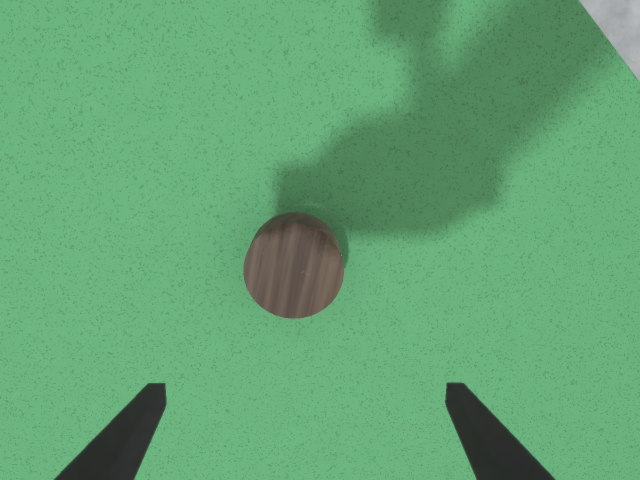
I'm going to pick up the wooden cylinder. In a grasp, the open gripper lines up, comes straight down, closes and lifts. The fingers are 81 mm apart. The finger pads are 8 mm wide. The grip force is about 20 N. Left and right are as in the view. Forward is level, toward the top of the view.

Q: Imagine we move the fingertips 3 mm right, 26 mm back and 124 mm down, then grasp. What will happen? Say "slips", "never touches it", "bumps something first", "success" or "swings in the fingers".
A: never touches it

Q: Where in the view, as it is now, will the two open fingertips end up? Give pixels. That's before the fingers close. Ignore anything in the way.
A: (240, 307) and (386, 307)

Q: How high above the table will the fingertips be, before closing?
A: 36 mm

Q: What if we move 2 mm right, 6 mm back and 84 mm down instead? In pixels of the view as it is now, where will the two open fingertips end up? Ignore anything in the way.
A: (224, 301) and (399, 301)

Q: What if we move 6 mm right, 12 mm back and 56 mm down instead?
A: (222, 341) and (420, 341)
